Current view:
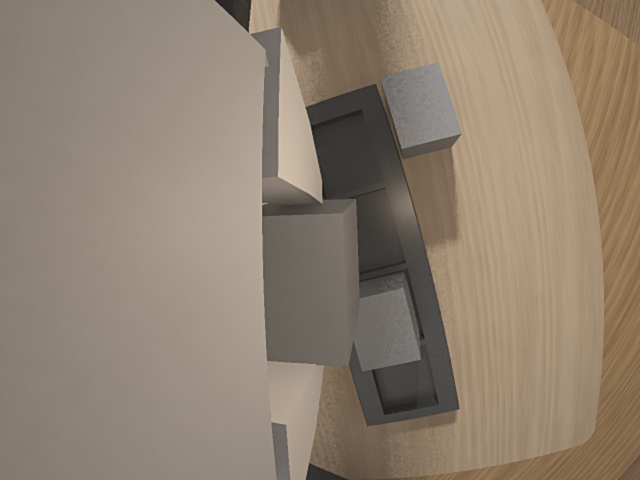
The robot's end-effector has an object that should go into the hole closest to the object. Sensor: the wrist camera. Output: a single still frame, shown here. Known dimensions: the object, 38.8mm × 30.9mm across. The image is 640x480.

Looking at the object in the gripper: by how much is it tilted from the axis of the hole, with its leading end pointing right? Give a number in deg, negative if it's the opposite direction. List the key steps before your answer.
Leading end at (314, 254)
30 mm back along its center line: (295, 279)
If it were straight, that would be at (287, 270)
The difference has a component of 7.4 px right
At about 3.42 px/mm, that's 7.4 / 3.42 = 2.2 mm
Its rear end leans asin(2.2 / 30) = 4° that way, so its leading end points left
=> -4

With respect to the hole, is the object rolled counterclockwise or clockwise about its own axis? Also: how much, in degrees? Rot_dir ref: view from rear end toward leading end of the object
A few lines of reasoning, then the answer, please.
Across its leading end, its midline runs from (273, 255) to (358, 254)
Matched to the hole, that would run from (275, 265) to (356, 243)
So it's rolled about 14° clockwise
=> Clockwise, 14°

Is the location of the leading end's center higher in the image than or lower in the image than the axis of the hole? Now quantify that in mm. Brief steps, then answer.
Leading end at (314, 254), hole at (365, 233)
Gap along the axis ≈ 79.6 mm
Pushed straight in, it lands at (350, 235)
Its miss has a component of 1.8 px toward the bottom of the picture
Scale that way ≈ 1.74 px/mm
Offset = 1.8 / 1.74 = 1.0 mm
=> Lower, 1.0 mm

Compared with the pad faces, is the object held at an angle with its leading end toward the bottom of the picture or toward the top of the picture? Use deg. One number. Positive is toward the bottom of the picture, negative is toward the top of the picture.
-10

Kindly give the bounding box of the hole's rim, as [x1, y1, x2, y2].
[324, 187, 406, 278]

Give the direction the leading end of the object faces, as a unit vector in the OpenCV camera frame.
[0.15, -0.19, 0.97]
